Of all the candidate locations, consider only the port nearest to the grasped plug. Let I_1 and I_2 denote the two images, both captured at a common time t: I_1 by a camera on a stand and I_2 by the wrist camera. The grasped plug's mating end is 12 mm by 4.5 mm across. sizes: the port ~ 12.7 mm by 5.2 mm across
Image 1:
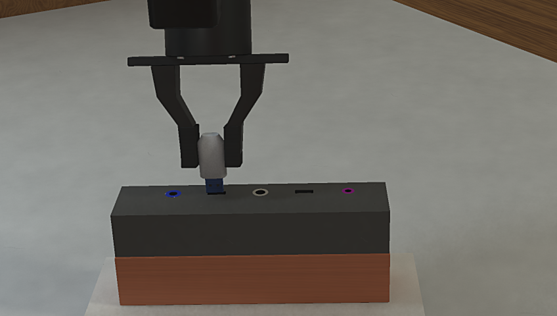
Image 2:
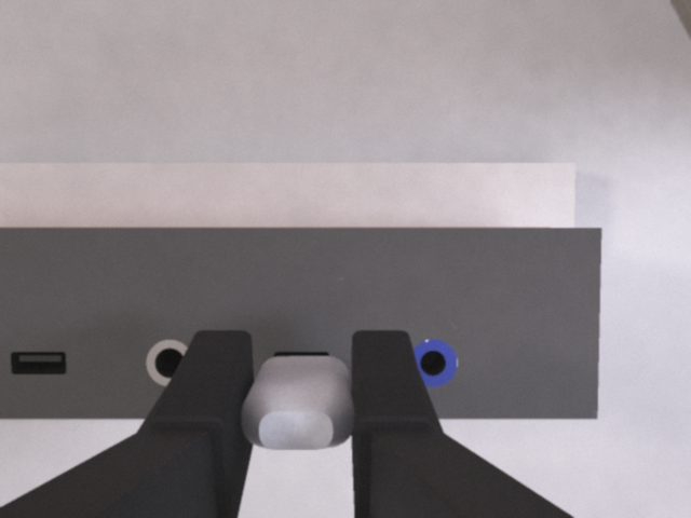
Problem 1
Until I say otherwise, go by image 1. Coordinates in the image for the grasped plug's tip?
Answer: (215, 191)

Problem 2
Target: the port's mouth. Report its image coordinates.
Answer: (216, 193)

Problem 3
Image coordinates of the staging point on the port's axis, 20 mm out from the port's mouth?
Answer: (215, 166)

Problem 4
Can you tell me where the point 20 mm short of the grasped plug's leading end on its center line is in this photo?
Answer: (212, 165)

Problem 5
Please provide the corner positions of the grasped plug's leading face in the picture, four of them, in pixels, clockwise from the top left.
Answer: (206, 190), (223, 189), (223, 192), (206, 193)

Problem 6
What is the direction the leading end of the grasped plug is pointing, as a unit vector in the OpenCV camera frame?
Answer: [0.05, 0.91, 0.42]

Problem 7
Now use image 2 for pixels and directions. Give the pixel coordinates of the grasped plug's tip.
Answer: (306, 365)

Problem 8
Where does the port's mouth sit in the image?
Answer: (301, 363)

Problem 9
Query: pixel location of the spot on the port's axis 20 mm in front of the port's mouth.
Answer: (295, 386)

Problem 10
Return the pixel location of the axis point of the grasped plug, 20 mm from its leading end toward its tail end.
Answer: (302, 389)

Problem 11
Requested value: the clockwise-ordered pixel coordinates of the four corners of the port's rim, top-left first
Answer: (273, 351), (329, 351), (329, 374), (274, 374)

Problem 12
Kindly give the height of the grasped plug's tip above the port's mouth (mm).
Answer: 1.1

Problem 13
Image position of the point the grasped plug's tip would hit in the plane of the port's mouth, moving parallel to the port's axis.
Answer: (306, 364)

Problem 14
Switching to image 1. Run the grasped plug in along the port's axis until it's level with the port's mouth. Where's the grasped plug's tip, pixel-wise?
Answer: (215, 192)

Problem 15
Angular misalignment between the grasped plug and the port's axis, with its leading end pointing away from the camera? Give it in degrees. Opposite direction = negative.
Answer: 0.1

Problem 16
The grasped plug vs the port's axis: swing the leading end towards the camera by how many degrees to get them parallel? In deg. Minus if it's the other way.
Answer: 0.1
